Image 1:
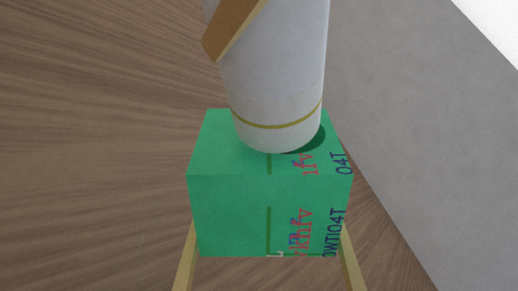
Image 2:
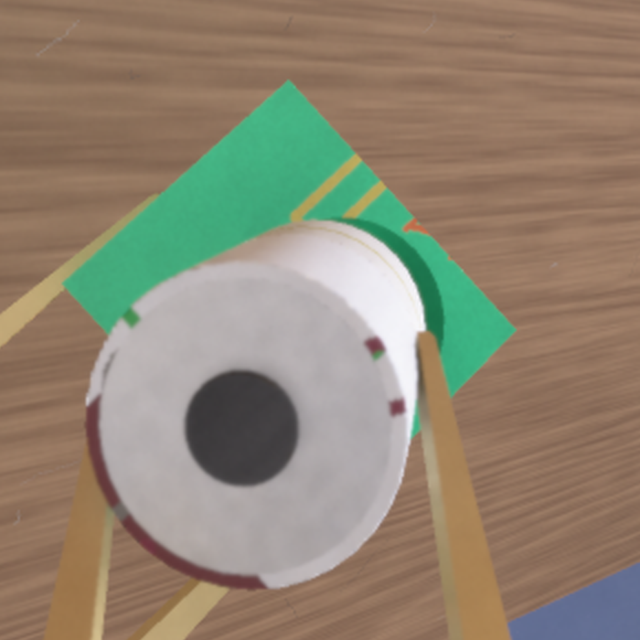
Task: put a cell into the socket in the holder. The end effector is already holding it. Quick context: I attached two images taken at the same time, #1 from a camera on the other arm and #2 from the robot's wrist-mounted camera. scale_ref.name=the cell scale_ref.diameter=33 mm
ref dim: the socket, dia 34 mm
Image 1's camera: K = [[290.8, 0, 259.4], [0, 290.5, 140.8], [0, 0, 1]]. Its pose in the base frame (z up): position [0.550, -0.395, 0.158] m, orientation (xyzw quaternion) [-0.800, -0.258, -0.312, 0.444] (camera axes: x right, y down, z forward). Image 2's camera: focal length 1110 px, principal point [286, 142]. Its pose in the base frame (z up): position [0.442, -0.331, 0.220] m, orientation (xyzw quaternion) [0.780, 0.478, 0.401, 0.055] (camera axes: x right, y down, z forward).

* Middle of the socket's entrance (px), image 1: [284, 130]
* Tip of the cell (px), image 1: [276, 119]
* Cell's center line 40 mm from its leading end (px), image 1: [267, 24]
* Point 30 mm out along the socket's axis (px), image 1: [288, 59]
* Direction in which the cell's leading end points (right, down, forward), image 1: [0.11, 0.61, 0.79]
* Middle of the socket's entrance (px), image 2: [343, 321]
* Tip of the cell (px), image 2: [316, 326]
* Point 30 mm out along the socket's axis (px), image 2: [392, 324]
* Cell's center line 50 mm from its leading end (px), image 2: [261, 401]
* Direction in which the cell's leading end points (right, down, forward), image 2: [0.15, 0.00, 0.99]
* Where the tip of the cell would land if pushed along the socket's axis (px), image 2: [307, 325]
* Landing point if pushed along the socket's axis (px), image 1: [276, 136]
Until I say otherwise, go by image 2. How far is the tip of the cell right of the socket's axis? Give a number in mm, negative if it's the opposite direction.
-6.0
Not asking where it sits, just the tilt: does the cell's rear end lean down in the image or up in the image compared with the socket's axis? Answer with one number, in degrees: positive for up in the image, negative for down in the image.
-8
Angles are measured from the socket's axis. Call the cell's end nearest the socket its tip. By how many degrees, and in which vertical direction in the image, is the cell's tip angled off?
8° up
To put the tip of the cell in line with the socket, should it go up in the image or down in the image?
Up
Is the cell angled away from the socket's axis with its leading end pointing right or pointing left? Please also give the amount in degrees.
Right, 18 degrees
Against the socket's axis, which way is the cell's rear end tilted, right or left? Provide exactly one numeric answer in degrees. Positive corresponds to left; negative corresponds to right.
18
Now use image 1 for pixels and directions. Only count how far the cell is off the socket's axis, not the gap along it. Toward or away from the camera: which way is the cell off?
Toward the camera
